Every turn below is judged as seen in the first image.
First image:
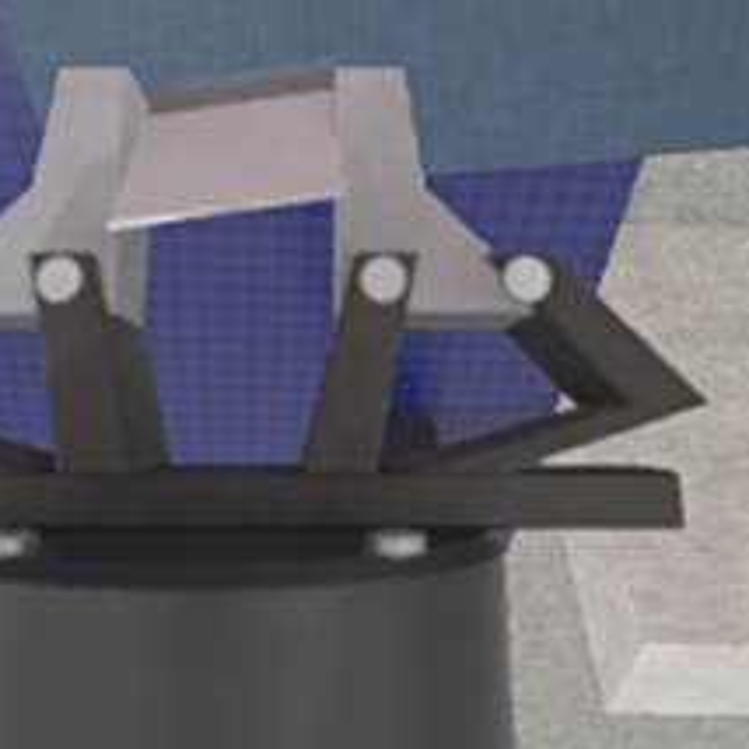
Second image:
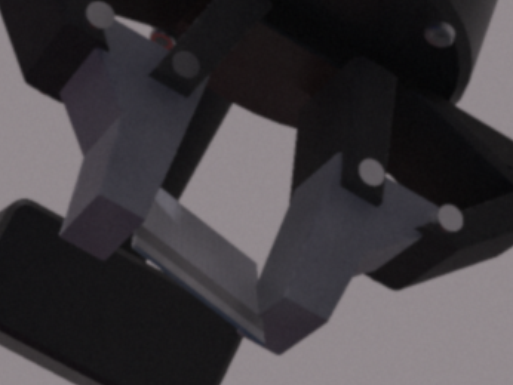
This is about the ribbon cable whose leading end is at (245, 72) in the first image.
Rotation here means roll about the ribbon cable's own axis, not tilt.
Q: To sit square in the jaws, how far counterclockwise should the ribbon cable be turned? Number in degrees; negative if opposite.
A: -8.7
